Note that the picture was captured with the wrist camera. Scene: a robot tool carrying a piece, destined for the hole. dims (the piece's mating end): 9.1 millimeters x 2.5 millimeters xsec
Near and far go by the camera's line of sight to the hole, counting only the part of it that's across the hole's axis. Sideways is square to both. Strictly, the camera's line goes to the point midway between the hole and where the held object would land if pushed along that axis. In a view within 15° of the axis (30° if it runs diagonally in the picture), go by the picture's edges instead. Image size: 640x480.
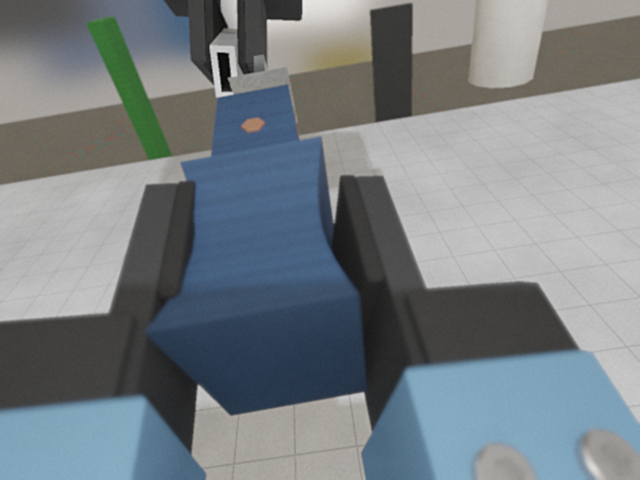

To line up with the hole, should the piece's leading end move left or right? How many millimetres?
Left, 8.4 mm
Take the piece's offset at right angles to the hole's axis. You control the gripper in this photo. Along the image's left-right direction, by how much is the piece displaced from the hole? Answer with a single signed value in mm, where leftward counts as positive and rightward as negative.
-8.4 mm
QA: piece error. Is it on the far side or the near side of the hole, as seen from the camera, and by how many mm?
Near side, 5.0 mm
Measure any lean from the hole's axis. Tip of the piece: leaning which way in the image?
Left
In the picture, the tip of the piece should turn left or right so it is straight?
right
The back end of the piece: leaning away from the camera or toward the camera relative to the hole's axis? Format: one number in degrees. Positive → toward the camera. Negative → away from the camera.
-5
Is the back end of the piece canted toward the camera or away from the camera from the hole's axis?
Away
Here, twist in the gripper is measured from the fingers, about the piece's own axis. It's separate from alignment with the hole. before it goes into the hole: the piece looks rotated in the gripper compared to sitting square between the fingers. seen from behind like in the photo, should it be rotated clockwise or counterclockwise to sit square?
clockwise
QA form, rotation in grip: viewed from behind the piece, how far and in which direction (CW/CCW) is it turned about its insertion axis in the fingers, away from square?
10° CCW
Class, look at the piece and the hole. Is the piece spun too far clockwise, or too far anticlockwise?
anticlockwise
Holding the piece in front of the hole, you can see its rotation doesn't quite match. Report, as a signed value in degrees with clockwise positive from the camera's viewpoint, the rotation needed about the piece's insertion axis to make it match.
+10 degrees
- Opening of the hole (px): (225, 72)
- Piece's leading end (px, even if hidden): (263, 72)
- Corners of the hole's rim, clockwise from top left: (217, 52), (228, 53), (232, 92), (221, 91)
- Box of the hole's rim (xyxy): [217, 52, 232, 92]
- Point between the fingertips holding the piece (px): (272, 233)
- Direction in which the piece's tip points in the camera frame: [-0.13, -0.74, 0.66]
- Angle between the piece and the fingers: 0°
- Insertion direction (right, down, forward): [-0.04, -0.63, 0.78]
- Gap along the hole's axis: 0.9 mm
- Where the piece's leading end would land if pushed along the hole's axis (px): (263, 71)
